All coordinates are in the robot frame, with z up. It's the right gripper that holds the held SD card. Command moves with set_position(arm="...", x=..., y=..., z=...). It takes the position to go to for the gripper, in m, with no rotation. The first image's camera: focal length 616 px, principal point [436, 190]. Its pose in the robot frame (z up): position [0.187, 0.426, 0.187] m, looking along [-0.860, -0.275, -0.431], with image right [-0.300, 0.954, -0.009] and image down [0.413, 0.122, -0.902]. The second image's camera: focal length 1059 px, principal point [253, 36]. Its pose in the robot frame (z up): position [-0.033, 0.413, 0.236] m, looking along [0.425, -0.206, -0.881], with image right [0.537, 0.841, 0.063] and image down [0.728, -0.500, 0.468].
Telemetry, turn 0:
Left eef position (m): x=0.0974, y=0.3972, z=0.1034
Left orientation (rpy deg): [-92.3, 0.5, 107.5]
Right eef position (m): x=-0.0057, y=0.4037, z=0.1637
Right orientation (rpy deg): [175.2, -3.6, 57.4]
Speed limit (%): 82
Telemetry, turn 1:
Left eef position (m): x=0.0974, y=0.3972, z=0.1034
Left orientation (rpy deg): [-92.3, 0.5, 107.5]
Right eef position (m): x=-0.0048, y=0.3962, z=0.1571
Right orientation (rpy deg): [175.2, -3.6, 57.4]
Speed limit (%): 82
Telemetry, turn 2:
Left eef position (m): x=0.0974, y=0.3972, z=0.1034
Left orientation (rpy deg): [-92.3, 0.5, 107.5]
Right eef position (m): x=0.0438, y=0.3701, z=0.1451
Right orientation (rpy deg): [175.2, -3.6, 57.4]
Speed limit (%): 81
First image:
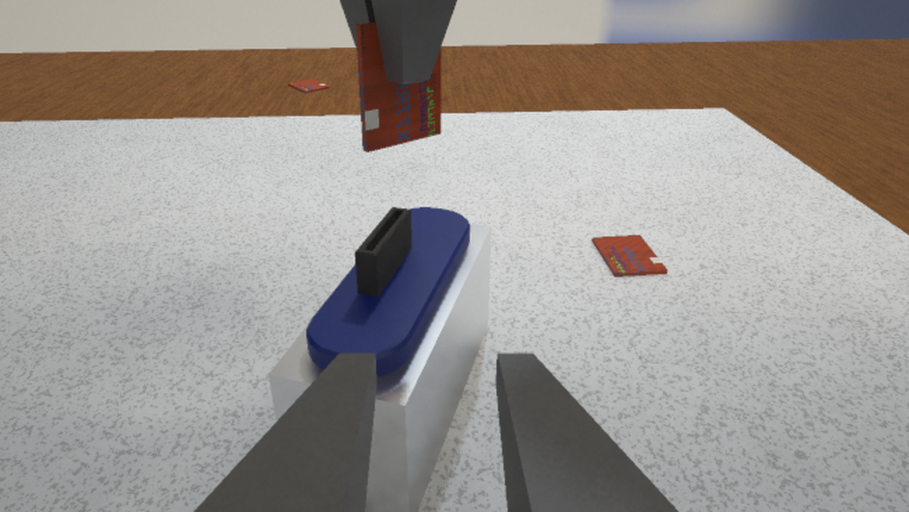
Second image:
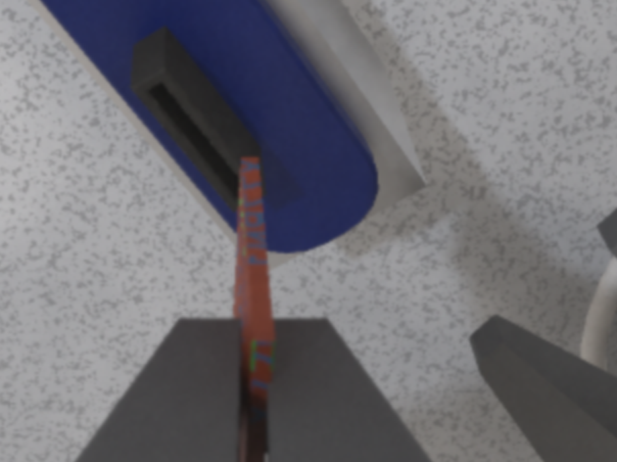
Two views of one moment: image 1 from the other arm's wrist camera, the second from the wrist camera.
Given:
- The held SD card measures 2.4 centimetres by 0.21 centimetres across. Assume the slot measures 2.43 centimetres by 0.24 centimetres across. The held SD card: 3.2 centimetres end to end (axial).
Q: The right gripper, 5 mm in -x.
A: set_position(arm="right", x=0.0388, y=0.3701, z=0.1451)
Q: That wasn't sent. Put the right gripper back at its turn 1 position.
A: set_position(arm="right", x=-0.0048, y=0.3962, z=0.1571)
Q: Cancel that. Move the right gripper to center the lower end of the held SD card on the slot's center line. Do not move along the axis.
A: set_position(arm="right", x=0.0443, y=0.3635, z=0.1451)
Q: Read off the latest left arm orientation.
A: [-92.3, 0.5, 107.5]
